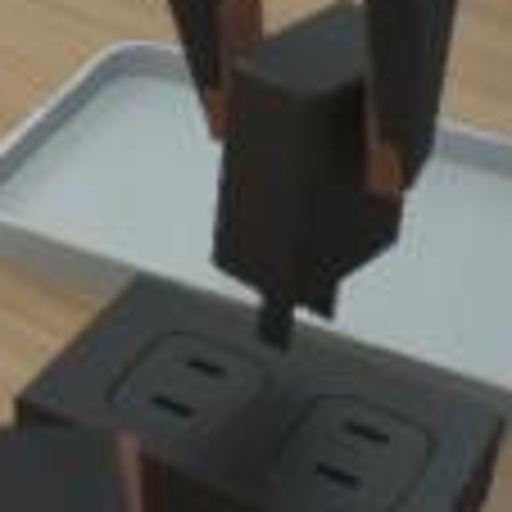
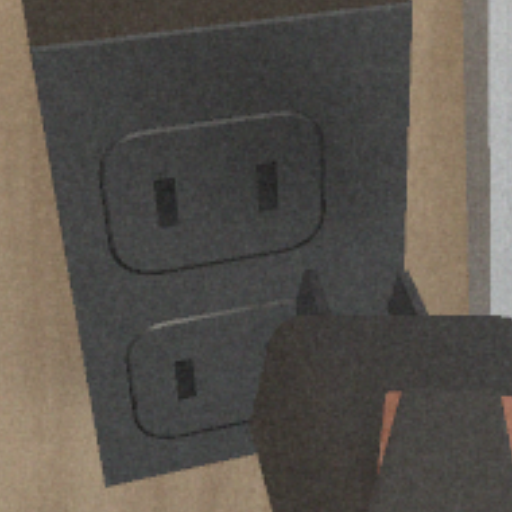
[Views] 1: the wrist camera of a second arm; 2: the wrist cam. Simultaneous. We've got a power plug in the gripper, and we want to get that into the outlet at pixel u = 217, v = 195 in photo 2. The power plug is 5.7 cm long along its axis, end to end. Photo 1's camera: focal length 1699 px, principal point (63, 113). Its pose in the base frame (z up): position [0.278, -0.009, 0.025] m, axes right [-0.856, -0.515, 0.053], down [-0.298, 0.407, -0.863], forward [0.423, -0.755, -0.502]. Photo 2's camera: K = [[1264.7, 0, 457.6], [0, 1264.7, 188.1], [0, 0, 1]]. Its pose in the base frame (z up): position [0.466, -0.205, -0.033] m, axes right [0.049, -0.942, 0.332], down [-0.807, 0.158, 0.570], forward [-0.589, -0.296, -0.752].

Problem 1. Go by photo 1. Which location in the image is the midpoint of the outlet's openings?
(189, 386)

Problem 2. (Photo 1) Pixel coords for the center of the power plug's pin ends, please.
(295, 329)

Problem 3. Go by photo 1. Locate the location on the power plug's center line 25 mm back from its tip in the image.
(310, 211)

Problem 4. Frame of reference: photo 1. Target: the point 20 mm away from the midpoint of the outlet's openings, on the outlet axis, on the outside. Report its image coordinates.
(200, 293)

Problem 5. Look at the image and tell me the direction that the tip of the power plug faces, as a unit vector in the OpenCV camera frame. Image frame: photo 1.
[-0.03, 0.86, 0.51]

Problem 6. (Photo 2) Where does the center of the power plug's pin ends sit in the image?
(351, 287)

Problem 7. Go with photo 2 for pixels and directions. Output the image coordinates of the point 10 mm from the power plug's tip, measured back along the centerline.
(371, 338)

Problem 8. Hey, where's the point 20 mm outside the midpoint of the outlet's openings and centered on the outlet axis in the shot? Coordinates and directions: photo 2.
(250, 295)

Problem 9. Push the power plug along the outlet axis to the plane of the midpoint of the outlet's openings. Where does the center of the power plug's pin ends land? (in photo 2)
(335, 249)

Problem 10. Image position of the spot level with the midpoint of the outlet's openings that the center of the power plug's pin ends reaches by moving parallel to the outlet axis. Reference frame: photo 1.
(289, 366)

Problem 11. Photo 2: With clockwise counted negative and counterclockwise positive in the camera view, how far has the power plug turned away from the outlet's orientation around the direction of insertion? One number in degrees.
-13°

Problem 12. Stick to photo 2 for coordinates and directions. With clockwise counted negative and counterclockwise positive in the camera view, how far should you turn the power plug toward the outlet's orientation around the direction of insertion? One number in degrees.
+13°

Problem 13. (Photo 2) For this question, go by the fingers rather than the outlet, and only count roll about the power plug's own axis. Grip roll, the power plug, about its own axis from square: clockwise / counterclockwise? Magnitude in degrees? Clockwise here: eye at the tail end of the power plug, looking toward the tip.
14° clockwise

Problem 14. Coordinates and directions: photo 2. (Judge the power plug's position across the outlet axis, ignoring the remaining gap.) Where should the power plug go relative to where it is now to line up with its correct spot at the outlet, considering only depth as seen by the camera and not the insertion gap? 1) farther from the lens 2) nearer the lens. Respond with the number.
2

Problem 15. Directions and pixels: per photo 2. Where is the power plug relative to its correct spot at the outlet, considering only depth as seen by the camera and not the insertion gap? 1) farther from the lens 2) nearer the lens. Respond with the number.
1

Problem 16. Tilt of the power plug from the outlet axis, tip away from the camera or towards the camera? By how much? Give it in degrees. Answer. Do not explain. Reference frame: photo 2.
1° away

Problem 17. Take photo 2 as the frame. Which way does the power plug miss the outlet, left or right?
right

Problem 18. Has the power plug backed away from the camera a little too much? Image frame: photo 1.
Yes

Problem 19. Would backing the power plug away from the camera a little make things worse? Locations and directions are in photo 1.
Yes
